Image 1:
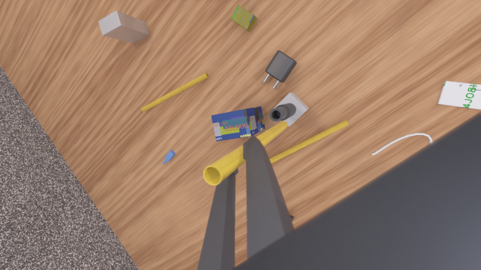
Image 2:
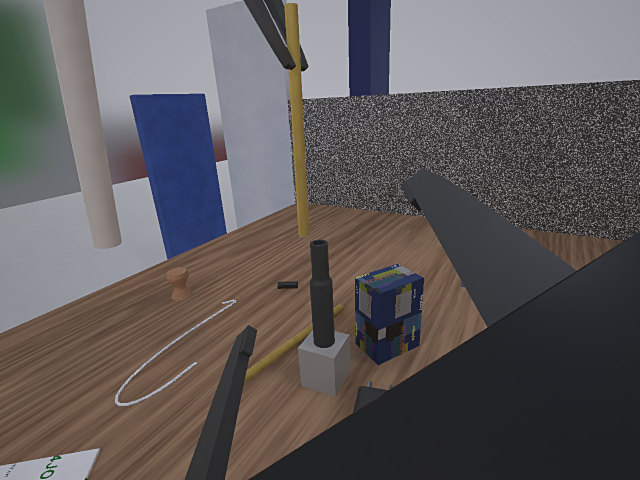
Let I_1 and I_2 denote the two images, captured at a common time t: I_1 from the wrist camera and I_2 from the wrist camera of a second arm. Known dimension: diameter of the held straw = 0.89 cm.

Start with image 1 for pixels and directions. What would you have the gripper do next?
Shift the held straw 9.3 mm left and 10.2 mm toward the top of the picture. Then push it straight in.
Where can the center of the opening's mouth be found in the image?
(276, 115)
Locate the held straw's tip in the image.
(283, 125)
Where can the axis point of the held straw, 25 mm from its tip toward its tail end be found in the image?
(278, 128)
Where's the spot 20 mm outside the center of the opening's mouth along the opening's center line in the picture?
(272, 116)
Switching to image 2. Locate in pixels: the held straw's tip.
(304, 235)
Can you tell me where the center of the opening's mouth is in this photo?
(318, 242)
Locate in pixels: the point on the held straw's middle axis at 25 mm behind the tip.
(302, 206)
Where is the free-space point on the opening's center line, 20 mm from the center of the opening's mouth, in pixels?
(317, 219)
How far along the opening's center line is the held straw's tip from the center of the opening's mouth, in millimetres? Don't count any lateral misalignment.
4.5 mm
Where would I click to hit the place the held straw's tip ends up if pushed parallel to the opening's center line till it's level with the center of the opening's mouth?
(304, 240)
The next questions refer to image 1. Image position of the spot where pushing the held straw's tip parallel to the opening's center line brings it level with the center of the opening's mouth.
(284, 124)
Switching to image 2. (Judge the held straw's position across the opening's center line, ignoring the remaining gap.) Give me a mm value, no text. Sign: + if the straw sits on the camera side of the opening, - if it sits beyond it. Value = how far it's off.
-7.3
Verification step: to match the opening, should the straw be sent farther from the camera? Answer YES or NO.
NO
